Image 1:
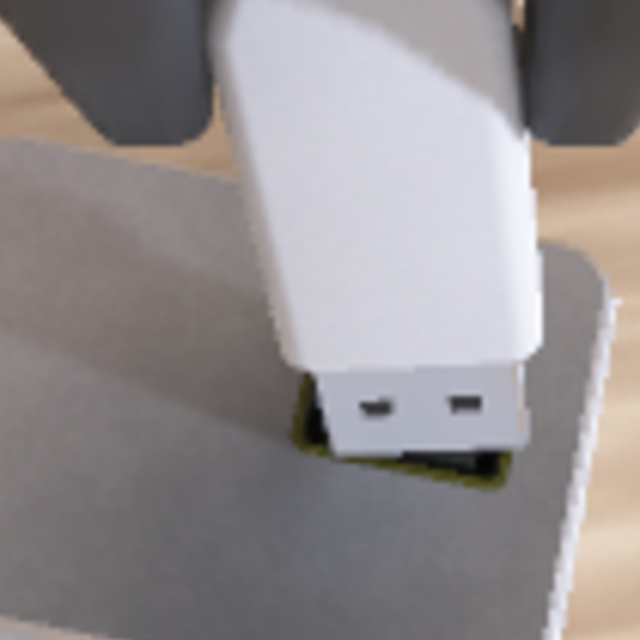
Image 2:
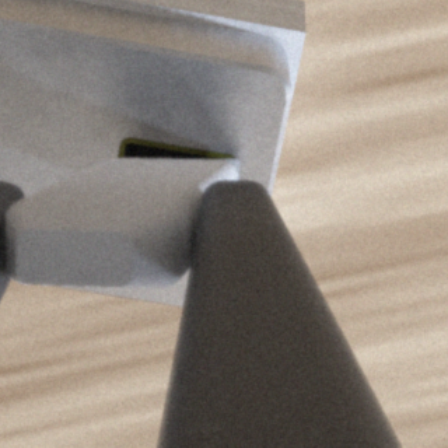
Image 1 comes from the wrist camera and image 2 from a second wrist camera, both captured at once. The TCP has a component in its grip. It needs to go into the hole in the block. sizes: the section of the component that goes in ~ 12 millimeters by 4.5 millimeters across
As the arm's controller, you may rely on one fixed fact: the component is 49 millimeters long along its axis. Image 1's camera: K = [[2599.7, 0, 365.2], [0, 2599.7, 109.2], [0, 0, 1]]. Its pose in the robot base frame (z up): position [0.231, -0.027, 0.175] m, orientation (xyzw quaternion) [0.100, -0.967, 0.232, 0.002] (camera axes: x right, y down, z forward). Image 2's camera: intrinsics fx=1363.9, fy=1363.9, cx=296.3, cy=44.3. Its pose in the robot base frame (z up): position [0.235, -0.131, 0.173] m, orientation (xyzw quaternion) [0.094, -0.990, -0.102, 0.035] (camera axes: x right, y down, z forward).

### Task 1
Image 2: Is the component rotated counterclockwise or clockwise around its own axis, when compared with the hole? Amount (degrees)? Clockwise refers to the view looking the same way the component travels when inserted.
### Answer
11° counterclockwise
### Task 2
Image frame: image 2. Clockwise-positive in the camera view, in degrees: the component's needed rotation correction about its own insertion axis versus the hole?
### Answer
11°
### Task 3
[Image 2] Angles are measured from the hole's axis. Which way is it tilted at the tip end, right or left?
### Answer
right
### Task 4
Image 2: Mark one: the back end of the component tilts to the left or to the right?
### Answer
left
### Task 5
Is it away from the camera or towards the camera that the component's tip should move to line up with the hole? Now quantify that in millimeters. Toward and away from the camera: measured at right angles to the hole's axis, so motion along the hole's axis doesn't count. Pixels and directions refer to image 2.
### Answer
0.0 mm
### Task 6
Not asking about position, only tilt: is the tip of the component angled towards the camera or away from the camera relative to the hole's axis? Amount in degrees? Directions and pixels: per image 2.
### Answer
13° away
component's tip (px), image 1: (429, 421)
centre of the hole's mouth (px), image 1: (405, 423)
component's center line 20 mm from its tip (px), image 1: (398, 242)
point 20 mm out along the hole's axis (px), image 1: (423, 327)
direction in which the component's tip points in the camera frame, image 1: [0.10, 0.60, 0.80]
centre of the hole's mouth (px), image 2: (176, 170)
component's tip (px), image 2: (188, 177)
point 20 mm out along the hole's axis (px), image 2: (166, 244)
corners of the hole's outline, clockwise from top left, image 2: (125, 141), (233, 160), (225, 200), (118, 181)
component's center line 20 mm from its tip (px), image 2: (151, 203)
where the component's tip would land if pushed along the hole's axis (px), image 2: (188, 172)
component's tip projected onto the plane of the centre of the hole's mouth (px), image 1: (427, 427)
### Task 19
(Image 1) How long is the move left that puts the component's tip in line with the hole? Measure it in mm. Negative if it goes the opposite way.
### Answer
1.4
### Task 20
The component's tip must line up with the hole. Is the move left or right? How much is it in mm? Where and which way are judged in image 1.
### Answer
1.4 mm left
